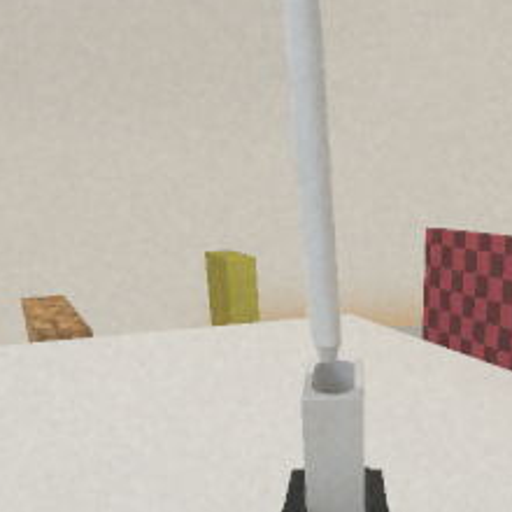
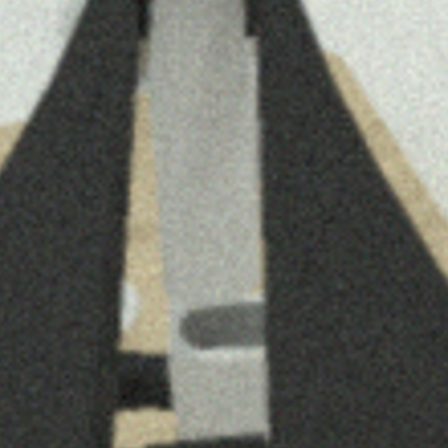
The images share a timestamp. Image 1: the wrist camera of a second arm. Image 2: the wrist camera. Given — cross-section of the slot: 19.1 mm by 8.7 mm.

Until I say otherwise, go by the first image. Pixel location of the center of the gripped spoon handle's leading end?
[326, 355]

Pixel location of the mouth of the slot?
[334, 376]

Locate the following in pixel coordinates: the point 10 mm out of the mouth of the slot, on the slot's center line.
[332, 328]

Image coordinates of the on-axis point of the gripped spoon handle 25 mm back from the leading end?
[316, 220]

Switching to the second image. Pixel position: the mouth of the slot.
[236, 325]

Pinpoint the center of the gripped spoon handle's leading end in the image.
[212, 298]

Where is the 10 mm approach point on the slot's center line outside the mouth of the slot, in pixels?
[233, 289]

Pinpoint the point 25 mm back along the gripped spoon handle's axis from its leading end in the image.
[208, 195]

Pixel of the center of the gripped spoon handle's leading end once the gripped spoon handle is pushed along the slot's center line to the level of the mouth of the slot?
[214, 319]

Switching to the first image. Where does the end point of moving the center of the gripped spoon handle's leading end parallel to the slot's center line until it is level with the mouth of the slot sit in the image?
[327, 382]

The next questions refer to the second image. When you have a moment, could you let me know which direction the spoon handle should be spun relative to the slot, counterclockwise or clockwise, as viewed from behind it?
Clockwise

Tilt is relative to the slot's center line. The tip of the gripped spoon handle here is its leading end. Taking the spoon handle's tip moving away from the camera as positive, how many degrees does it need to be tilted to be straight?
2.2°

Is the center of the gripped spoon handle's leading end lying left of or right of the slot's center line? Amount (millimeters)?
3.5 mm left

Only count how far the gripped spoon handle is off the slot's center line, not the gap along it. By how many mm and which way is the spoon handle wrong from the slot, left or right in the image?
3.5 mm left

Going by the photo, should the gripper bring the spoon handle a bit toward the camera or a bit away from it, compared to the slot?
A bit toward the camera, 1.6 mm.

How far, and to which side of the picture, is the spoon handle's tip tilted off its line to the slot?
2.3° to the left

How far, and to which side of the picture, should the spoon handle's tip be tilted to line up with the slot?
2.3° to the right
